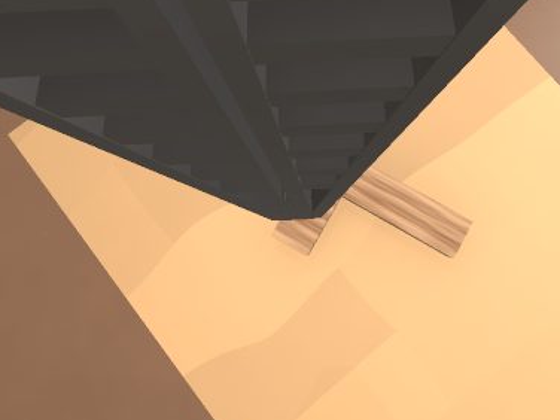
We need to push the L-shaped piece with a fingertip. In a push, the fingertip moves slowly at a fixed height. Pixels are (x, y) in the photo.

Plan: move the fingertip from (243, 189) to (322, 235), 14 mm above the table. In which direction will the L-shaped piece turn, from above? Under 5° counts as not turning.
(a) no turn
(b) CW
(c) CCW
c
